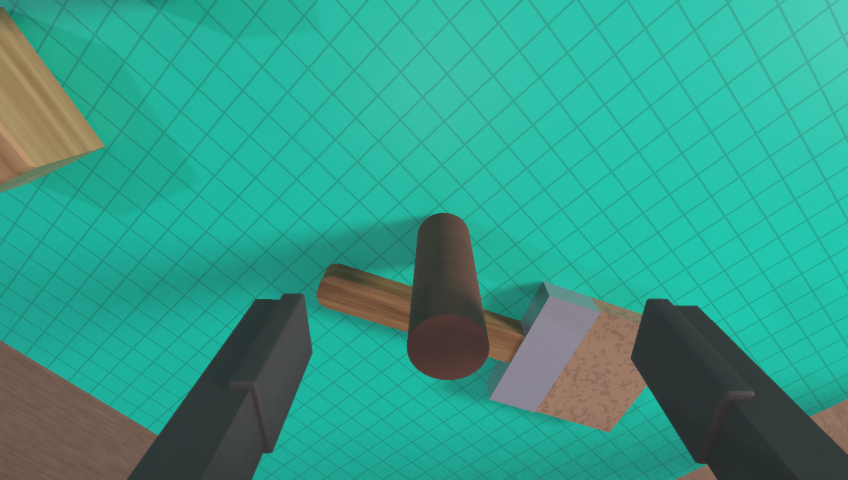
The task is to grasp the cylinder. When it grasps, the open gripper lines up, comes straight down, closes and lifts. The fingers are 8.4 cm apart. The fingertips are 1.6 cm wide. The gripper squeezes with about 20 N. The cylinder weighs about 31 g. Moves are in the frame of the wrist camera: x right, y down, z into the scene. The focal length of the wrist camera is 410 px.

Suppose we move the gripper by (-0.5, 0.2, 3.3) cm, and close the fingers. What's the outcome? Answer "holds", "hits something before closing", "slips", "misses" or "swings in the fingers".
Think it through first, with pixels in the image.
Open fingertips: (320, 311) and (570, 314)
Their height above the table: 5.7 cm
Way in: clear.
The fingers overlap it by 2.0 cm from their tips.
Width at the pads: 2.3 cm
Once gripped, the pads press on it head-on.
Weight: about 31 g
Center of mass: (445, 280), 0.2 cm horizontally from the middle of where it's gripped
The pads can hold that.
Answer: holds

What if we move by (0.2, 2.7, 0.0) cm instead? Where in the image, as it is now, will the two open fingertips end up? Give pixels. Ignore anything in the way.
(316, 429) and (644, 437)

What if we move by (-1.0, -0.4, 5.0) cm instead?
(320, 287) and (542, 290)

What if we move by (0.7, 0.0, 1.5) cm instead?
(345, 313) and (632, 317)

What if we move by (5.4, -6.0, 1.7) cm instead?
(504, 111) and (790, 112)

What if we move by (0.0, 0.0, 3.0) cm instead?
(334, 305) and (590, 309)

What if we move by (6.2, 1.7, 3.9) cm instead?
(514, 349) and (755, 353)

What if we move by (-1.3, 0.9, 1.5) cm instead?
(278, 344) and (564, 349)
